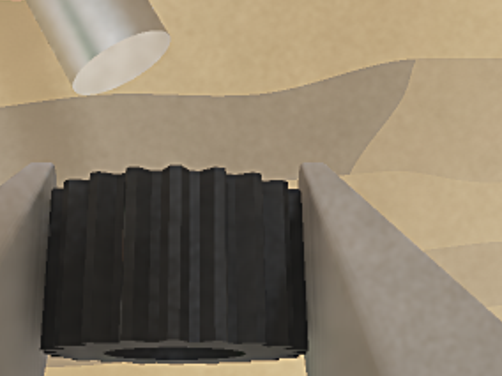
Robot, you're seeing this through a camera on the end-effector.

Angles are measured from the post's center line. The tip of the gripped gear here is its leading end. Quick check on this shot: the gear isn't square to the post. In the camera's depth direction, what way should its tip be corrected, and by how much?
Toward the camera, 4°

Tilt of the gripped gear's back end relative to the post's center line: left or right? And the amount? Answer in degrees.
Left, 29°

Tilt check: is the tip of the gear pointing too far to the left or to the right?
right

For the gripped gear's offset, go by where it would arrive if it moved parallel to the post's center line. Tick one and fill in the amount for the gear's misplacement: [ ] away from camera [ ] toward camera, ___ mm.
Away from camera, 4 mm

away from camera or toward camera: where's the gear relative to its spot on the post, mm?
away from camera, 4 mm
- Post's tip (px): [122, 63]
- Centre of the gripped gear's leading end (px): [176, 199]
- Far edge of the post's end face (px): [131, 80]
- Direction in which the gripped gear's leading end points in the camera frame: [0.00, -0.90, 0.43]
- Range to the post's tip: 10.6 cm
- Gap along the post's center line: 16 mm
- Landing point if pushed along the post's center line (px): [111, 82]
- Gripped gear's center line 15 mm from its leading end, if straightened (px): [245, 322]
